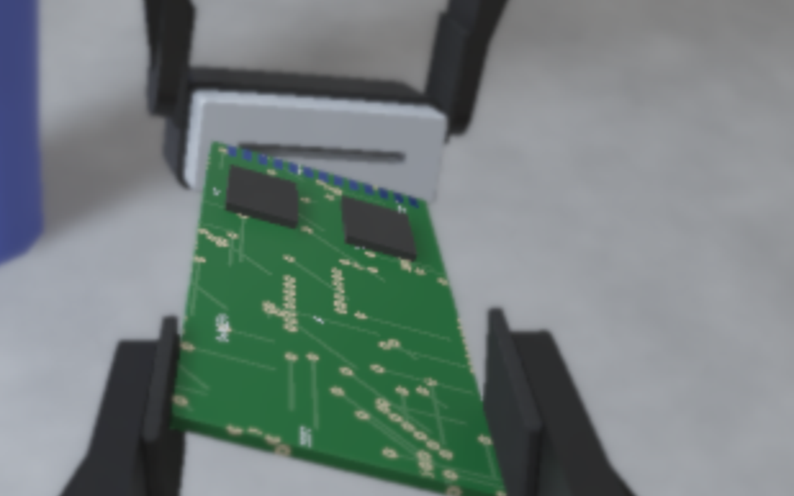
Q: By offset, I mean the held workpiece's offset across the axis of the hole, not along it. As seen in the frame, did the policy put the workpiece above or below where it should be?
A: Above
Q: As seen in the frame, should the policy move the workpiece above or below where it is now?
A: Below
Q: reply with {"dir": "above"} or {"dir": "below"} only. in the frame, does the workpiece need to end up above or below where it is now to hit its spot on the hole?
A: {"dir": "below"}
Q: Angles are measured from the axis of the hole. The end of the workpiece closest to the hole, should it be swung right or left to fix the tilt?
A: It should be swung left.
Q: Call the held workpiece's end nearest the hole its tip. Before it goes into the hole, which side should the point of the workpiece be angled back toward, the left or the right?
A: It should be angled back toward the left.
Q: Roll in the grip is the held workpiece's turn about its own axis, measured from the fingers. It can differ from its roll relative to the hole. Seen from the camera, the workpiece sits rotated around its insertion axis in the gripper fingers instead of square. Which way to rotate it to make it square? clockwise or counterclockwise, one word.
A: counterclockwise
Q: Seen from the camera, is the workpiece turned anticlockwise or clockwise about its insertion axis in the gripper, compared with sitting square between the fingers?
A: Clockwise
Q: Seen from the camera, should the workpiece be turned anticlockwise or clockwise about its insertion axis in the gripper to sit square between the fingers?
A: Anticlockwise
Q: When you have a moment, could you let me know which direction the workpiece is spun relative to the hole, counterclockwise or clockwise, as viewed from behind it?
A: Clockwise
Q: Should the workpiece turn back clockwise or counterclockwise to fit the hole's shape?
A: counterclockwise
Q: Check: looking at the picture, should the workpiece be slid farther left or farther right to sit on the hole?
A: Farther right
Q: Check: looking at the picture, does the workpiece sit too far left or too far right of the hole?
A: Too far left
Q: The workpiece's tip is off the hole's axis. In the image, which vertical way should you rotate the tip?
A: Down
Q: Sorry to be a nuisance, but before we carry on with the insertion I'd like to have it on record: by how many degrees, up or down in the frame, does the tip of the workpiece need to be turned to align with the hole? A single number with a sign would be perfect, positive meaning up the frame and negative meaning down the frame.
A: -5°
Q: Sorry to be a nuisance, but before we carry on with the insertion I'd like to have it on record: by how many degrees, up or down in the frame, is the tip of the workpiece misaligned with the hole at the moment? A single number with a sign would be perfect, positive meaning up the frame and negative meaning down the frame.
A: +5°
